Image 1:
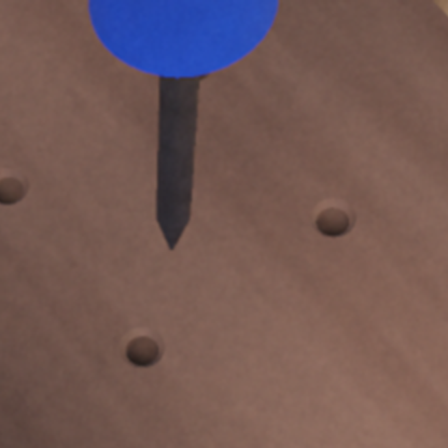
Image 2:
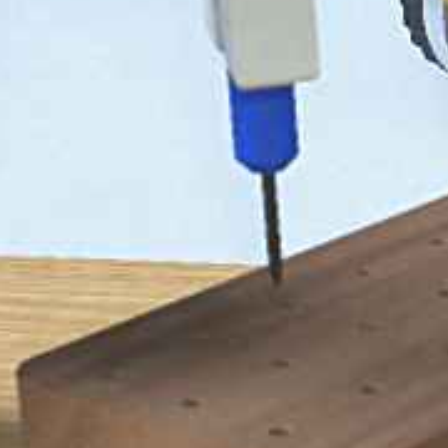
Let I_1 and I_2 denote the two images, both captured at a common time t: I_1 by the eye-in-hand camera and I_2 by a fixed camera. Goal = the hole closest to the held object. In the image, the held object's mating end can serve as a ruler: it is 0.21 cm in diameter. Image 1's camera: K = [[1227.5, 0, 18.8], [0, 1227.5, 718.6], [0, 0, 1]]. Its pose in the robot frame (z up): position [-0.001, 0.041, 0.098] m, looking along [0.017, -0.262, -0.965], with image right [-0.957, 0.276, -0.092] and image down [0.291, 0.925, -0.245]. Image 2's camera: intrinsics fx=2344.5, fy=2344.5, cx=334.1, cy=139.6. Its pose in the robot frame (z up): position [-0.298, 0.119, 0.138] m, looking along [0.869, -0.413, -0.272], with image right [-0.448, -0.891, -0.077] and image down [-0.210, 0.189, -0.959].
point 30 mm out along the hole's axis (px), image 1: (144, 13)
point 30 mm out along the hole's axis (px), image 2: (266, 157)
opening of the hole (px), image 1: (142, 347)
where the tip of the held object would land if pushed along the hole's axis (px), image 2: (284, 367)
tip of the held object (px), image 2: (277, 287)
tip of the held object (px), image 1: (171, 248)
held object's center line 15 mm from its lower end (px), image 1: (180, 63)
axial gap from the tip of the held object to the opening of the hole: 11.8 mm
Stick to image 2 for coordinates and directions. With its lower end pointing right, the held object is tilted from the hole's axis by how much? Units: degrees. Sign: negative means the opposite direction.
-1
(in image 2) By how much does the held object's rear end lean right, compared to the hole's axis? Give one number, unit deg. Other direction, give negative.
1
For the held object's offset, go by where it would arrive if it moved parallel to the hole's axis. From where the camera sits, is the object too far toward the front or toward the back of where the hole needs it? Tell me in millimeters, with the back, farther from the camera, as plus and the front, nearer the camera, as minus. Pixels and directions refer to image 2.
-1.8 mm
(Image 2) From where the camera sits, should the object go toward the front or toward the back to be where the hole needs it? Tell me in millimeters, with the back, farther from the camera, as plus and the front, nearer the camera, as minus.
+1.8 mm
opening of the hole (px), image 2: (284, 362)
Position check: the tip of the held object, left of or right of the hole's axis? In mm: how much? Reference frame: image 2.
left, 0.1 mm
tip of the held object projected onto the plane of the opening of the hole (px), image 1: (167, 350)
